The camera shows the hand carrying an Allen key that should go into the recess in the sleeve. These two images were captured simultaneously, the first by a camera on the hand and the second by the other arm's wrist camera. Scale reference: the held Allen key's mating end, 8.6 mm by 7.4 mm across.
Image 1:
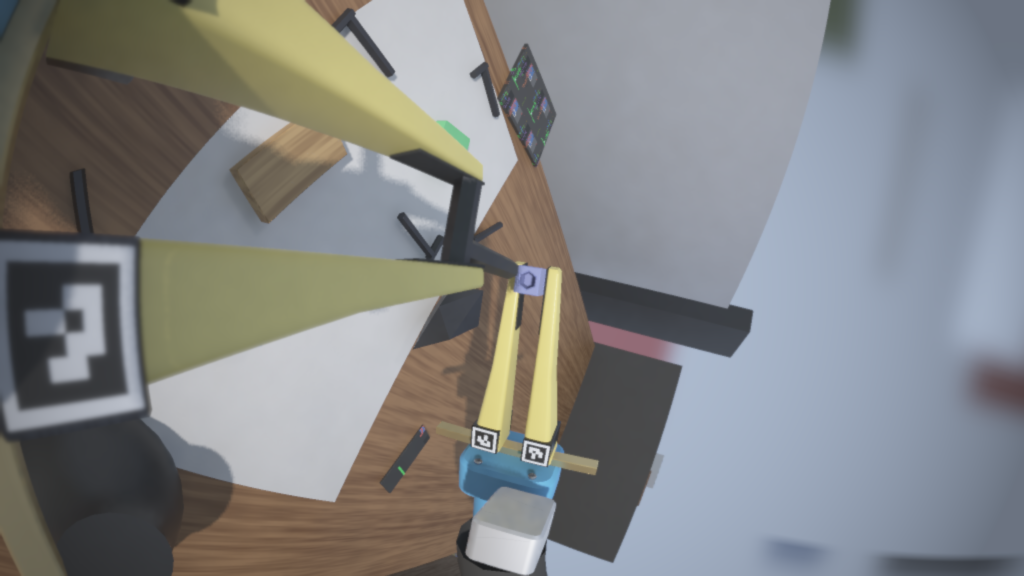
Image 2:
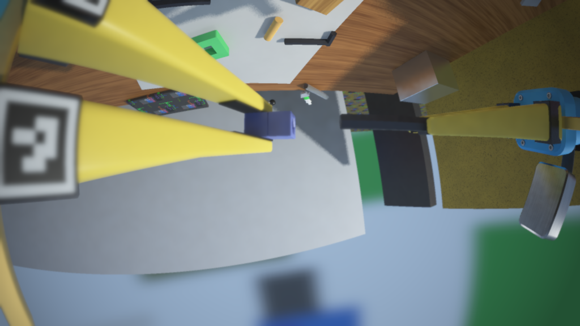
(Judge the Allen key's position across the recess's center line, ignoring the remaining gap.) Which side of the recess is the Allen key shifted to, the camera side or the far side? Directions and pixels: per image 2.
The far side, 5 mm.
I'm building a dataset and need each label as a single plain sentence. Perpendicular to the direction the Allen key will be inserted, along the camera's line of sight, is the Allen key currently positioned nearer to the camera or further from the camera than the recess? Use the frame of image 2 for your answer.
It is positioned further from the camera.
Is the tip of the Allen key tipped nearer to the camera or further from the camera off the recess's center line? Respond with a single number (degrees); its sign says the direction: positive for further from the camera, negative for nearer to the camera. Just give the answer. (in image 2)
-5.0
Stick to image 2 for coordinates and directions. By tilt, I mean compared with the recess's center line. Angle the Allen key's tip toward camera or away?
away
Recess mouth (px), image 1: [527, 280]
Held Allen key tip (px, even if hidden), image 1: [510, 269]
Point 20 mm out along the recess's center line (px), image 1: [516, 280]
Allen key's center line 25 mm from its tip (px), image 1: [492, 262]
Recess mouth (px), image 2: [293, 125]
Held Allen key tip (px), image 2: [340, 121]
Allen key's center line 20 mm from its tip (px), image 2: [377, 122]
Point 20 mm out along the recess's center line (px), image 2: [333, 124]
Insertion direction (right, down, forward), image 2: [-0.98, 0.00, 0.17]
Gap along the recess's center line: 24 mm
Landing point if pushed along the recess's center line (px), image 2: [294, 122]
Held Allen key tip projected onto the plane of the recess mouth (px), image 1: [523, 270]
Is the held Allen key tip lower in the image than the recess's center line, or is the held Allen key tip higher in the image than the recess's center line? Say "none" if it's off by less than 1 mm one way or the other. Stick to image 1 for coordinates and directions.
Higher
